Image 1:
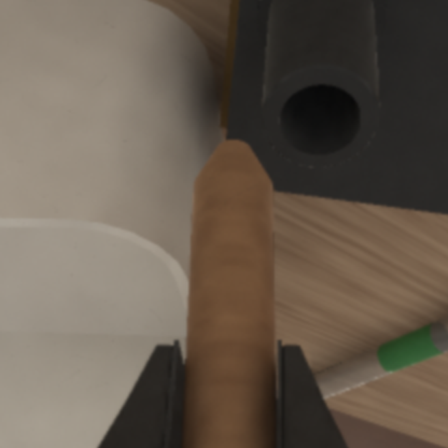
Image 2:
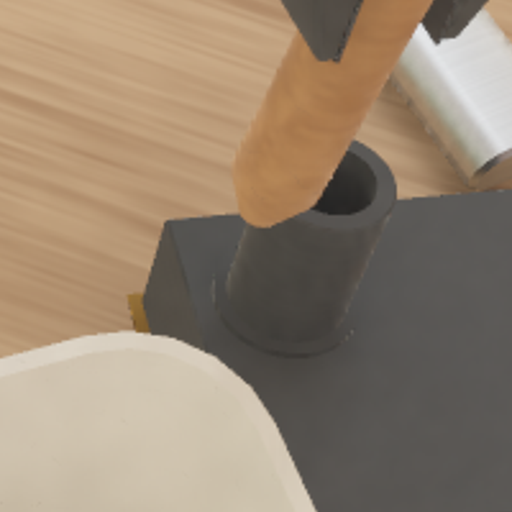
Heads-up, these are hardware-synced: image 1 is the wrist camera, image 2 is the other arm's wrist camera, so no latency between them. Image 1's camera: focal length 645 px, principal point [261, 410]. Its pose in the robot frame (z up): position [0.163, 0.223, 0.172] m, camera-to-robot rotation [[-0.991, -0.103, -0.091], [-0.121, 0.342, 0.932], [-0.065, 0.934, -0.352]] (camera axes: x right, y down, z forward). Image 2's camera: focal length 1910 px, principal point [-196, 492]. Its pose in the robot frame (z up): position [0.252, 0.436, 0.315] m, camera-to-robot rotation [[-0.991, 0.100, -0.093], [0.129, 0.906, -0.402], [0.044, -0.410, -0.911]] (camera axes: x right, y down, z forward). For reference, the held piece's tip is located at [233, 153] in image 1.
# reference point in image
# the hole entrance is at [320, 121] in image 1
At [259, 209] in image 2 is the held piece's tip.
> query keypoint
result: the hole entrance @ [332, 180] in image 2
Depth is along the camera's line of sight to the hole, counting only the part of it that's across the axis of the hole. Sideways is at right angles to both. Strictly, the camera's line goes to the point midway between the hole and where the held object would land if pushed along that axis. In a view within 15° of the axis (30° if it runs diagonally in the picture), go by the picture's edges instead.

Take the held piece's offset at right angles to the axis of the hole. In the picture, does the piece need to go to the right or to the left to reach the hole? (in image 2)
It needs to go to the right.
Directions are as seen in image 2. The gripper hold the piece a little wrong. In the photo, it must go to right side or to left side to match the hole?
Right side
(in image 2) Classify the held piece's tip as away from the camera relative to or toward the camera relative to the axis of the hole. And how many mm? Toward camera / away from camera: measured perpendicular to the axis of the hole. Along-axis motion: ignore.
Toward, 11.7 mm
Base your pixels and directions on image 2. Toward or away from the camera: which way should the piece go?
Away from the camera
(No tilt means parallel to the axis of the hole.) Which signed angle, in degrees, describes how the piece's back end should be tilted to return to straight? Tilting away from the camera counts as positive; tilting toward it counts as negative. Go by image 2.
+2°
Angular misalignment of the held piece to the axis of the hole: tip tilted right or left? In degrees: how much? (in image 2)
Left, 6 degrees
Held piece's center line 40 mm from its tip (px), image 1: [230, 380]
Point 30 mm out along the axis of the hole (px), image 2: [394, 22]
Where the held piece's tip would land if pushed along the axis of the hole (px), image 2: [254, 222]
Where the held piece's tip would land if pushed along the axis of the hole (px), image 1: [234, 142]
